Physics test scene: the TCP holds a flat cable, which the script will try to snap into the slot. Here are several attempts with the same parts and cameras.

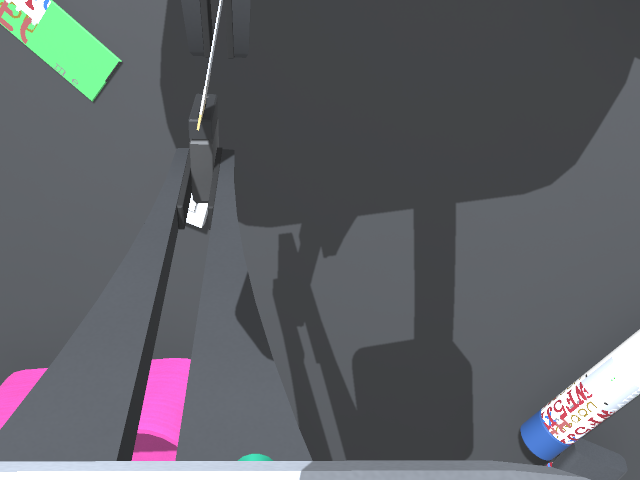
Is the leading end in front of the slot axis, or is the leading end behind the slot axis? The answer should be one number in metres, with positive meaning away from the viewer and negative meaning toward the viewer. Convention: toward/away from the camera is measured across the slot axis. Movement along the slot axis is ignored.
-0.0094

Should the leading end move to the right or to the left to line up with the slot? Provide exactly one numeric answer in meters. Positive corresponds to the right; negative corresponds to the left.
0.0009

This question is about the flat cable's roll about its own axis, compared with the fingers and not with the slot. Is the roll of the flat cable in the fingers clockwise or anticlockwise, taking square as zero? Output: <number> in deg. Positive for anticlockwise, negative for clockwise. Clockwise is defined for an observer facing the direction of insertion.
0.0

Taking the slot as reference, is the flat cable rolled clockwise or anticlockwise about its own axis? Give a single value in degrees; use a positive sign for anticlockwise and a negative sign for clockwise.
0.0

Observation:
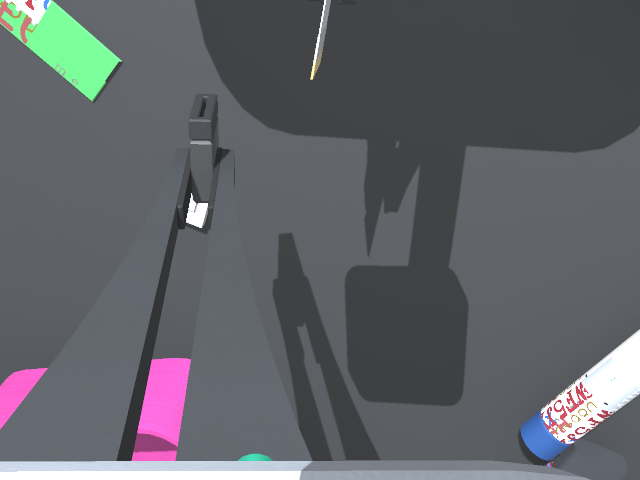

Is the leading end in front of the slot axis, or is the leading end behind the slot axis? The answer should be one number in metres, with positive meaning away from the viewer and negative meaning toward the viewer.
-0.0061

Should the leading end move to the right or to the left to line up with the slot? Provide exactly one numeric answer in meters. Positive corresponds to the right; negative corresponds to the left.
-0.0278

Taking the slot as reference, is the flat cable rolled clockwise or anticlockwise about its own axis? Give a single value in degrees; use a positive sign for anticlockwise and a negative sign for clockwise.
-10.5

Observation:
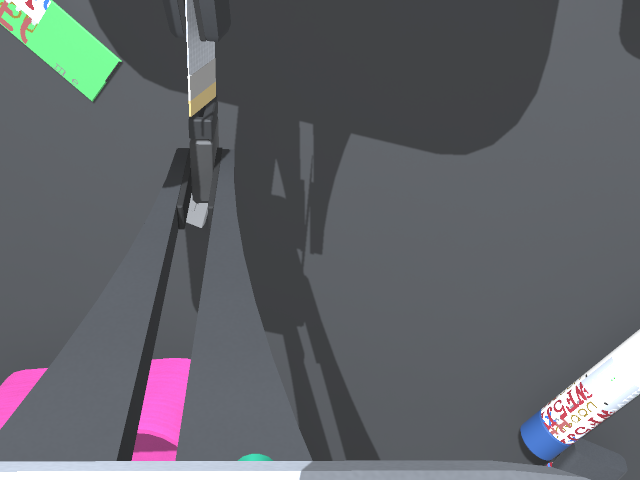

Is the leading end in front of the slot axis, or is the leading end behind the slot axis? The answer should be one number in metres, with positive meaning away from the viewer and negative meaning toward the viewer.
-0.0085

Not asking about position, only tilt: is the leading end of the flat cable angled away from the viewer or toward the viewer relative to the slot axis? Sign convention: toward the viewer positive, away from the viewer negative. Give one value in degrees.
-3.4

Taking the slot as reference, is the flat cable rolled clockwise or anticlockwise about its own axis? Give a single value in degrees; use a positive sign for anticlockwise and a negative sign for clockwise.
-21.5

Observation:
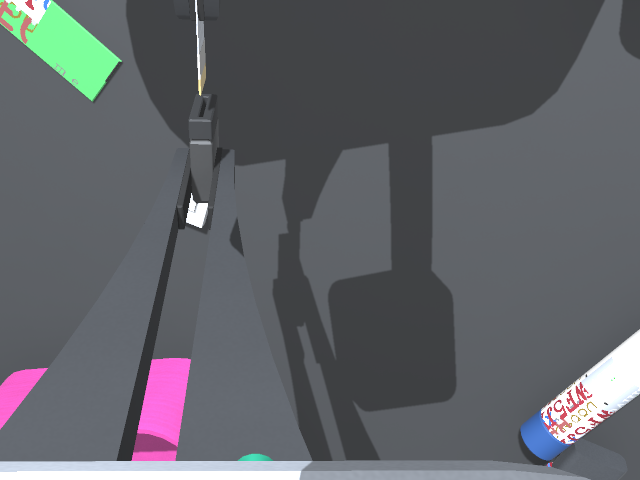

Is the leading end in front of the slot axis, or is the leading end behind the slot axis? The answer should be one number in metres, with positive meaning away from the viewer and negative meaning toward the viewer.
0.0000

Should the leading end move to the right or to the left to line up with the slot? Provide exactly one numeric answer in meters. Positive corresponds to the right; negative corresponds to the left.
0.0000

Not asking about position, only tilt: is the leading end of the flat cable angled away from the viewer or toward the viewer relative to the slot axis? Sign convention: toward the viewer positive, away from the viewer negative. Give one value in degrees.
0.0

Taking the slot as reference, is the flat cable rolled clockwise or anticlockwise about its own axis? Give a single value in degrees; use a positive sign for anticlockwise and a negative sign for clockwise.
0.0

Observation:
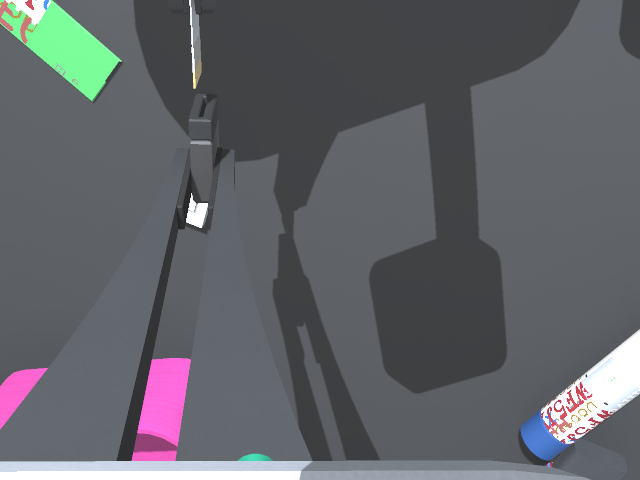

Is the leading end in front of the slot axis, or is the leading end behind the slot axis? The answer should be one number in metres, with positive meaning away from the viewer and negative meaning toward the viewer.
0.0029

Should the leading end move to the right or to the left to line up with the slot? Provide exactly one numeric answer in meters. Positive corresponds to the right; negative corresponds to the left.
0.0012

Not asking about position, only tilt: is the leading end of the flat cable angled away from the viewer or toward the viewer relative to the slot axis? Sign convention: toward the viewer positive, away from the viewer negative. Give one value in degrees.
1.2

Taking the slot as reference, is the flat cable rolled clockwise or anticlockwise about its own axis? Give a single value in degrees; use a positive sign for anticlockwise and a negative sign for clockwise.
-0.7

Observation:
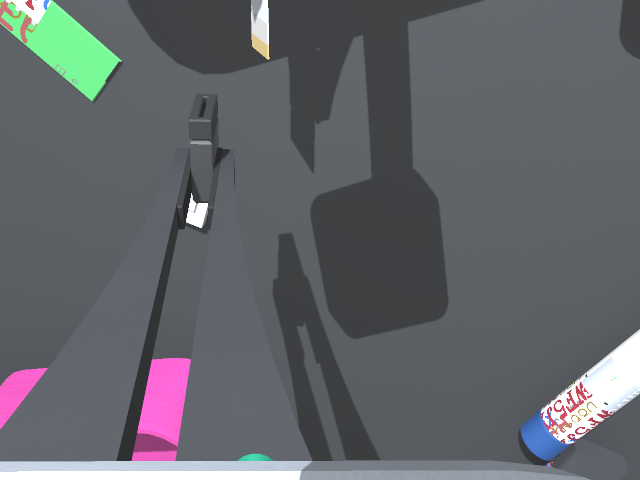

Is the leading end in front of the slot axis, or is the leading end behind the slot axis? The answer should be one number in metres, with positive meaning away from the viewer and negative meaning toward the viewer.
0.0284

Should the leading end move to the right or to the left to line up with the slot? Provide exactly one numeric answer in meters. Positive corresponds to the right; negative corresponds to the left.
-0.0156

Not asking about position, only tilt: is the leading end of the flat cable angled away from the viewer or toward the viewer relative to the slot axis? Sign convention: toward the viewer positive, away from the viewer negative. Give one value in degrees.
0.3

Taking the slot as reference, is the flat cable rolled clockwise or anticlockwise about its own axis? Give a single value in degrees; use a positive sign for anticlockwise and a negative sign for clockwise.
21.6

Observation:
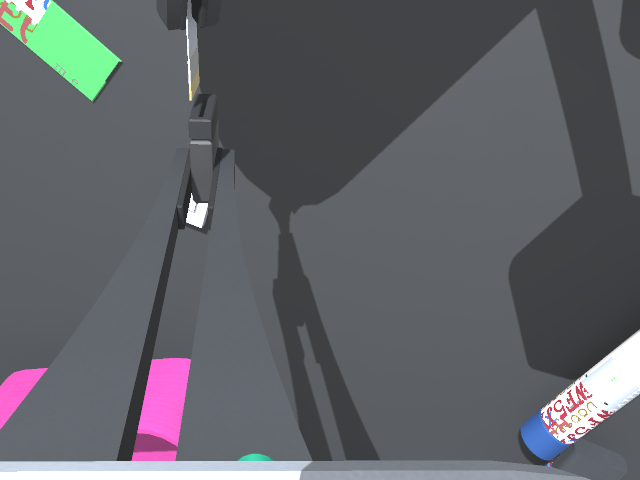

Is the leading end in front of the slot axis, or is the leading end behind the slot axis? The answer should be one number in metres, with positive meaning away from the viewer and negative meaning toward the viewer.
0.0044

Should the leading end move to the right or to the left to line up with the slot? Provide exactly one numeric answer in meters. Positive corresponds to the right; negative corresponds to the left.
0.0021

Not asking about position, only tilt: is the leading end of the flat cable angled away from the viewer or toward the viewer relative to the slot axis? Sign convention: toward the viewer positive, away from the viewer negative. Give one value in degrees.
0.2

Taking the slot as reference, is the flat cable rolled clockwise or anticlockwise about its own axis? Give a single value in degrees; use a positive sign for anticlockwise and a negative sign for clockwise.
-2.7

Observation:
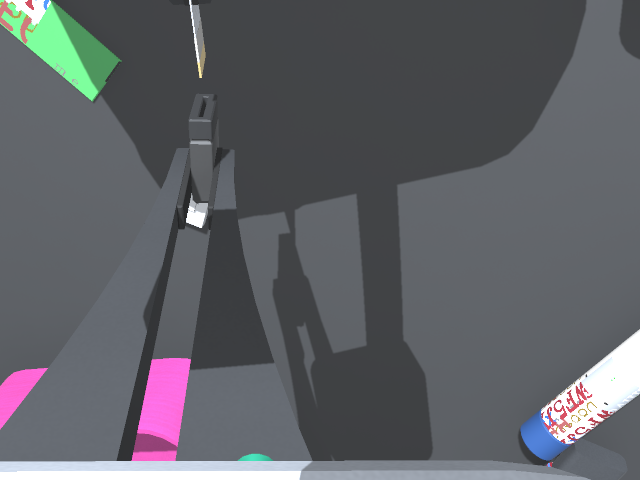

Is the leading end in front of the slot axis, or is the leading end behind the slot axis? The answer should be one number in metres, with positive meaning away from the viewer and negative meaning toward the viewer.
0.0045

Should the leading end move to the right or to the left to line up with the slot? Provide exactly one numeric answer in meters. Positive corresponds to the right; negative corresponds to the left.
-0.0002

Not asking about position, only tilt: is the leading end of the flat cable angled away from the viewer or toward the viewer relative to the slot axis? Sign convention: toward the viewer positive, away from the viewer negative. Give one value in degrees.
-6.2

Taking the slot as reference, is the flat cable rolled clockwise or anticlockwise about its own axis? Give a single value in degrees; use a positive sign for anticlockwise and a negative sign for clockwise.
0.6
